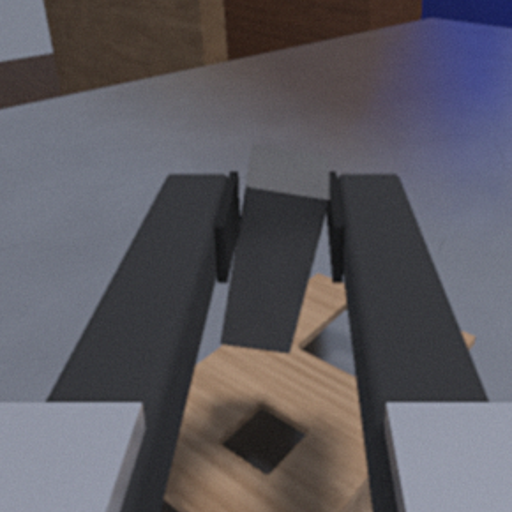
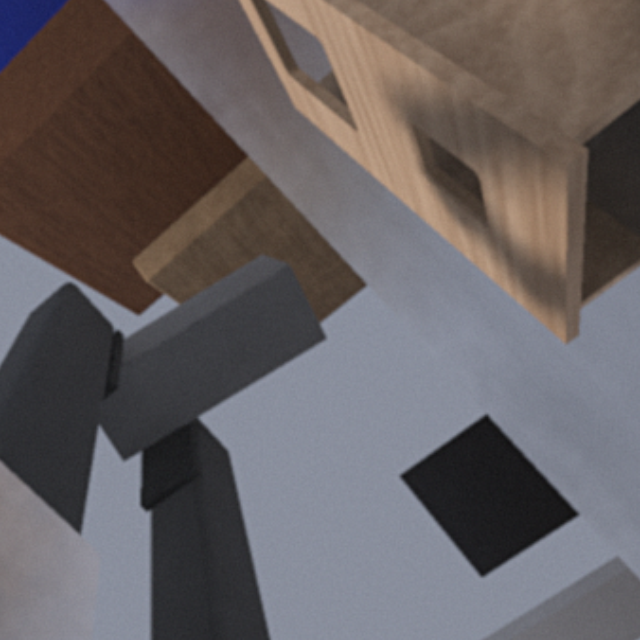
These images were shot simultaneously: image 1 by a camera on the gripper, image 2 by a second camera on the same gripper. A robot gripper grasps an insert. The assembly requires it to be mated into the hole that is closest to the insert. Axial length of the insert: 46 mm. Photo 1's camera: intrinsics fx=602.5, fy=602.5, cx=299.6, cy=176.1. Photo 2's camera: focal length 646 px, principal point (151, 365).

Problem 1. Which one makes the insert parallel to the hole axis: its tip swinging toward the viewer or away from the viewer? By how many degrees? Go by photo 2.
Toward, 12°
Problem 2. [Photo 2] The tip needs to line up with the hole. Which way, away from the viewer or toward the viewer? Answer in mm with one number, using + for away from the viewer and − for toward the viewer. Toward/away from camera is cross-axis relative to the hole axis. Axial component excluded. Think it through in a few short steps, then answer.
Photo 2: tip at (293, 295), hole at (447, 174)
Photo 1: tip at (257, 322), hole at (263, 434)
Let g be the gap along the axis, d the offset away from photo 2's camera, and s the offset downward in photo 2
s ≈ -0.9 mm
In photo 2 it looks 34.4 mm out along the axis: 0.96 g + 0.27 d = 34.4
In photo 1 it looks 25.7 mm out along the axis: 0.68 g + 0.71 d - 0.18 s = 25.7
Solving: g = 35.2 mm, d = 2.3 mm
Answer: -2.3
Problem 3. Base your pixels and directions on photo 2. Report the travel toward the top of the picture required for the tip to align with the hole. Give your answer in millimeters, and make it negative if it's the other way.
-0.9
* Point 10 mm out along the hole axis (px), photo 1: (262, 406)
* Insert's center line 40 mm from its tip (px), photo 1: (284, 192)
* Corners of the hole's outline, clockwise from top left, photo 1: (216, 440), (260, 400), (310, 429), (267, 474)
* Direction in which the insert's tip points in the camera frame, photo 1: [-0.18, 0.83, 0.53]
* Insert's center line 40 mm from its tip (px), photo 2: (122, 398)
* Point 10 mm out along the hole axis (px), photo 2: (402, 211)
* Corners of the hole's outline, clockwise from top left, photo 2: (406, 120), (476, 174), (487, 227), (423, 175)
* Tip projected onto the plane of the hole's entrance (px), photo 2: (441, 173)
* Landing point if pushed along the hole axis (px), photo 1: (264, 427)
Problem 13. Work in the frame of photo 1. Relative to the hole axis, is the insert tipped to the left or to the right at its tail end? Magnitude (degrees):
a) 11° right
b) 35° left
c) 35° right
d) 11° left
a
